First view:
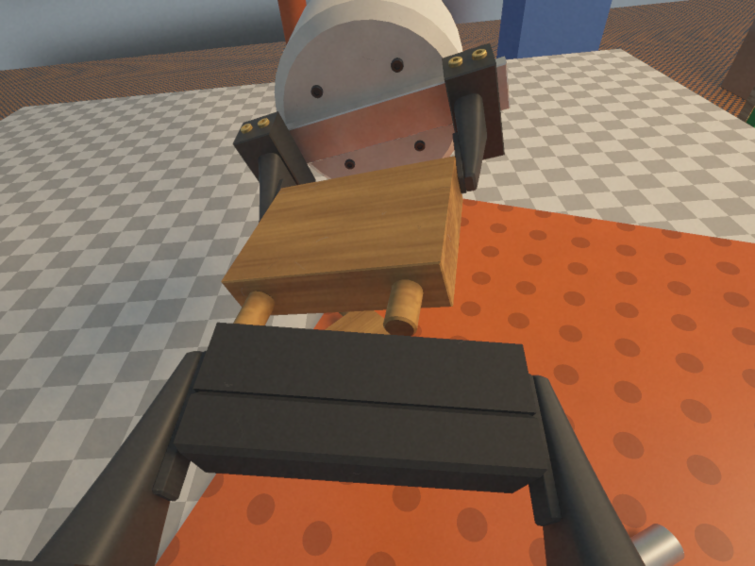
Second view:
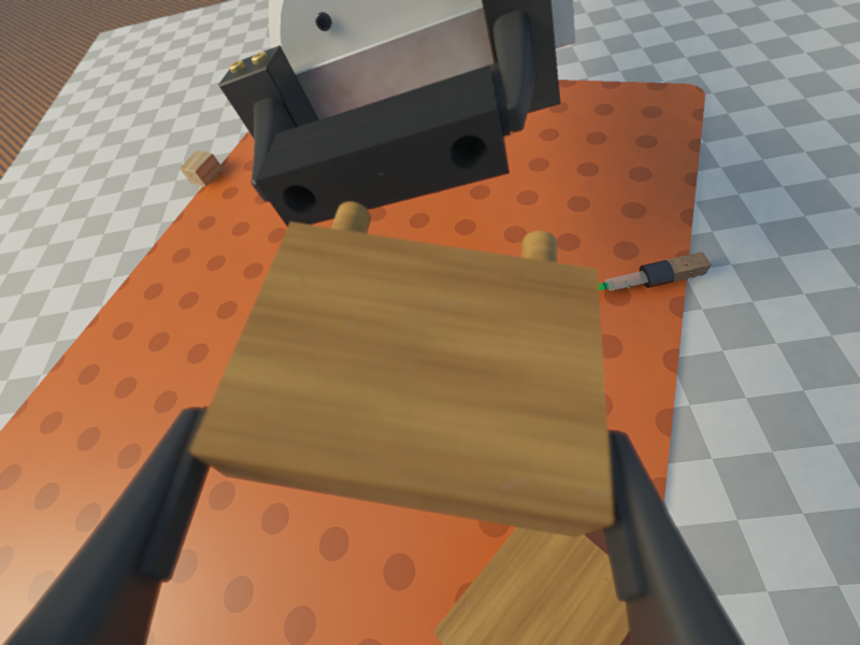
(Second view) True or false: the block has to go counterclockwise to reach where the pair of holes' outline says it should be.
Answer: True.
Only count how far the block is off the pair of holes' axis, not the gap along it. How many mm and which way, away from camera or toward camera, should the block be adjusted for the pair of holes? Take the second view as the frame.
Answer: 5 mm toward the camera.
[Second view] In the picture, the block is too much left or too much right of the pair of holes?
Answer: Too much right
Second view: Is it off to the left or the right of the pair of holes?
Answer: right
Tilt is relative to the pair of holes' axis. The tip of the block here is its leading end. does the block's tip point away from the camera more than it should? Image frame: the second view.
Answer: no
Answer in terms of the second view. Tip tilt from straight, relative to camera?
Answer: 7° toward the camera.
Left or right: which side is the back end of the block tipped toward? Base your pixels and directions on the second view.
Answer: Left
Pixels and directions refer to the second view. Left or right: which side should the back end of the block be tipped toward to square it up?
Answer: Right
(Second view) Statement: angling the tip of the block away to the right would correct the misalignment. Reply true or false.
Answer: false
